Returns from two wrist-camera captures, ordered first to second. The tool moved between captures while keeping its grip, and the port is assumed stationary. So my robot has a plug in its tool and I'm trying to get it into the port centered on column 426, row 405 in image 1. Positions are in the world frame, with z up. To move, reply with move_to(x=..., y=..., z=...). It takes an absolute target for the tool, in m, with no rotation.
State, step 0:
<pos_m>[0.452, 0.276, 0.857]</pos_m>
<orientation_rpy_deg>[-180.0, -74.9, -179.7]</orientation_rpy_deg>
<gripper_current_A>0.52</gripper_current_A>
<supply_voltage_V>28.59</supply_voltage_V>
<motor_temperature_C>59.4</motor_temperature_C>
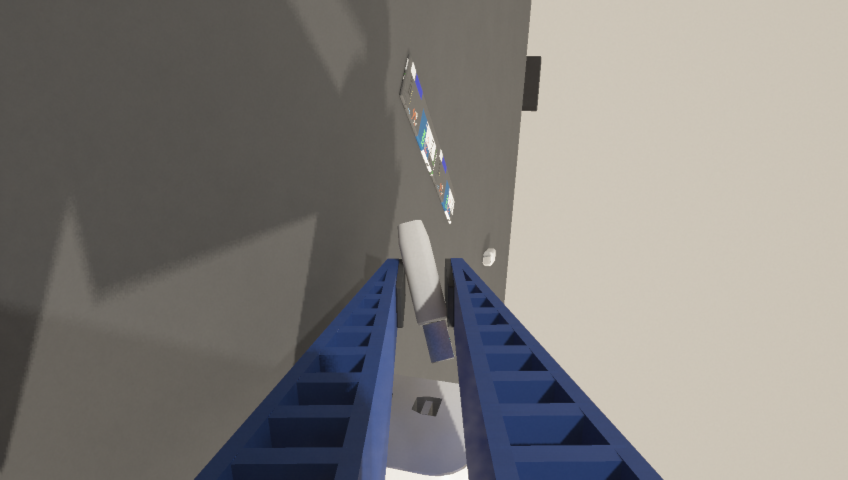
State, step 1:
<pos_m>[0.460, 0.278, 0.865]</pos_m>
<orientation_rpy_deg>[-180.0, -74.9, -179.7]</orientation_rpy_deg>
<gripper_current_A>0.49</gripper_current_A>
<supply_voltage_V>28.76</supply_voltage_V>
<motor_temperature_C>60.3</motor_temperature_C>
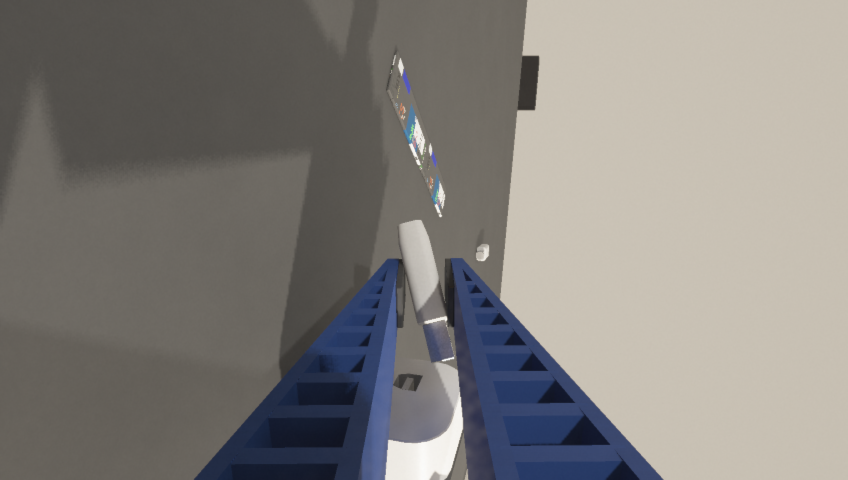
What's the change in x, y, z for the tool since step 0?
[0.008, 0.002, 0.008]

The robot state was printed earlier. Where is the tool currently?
[0.460, 0.278, 0.865]
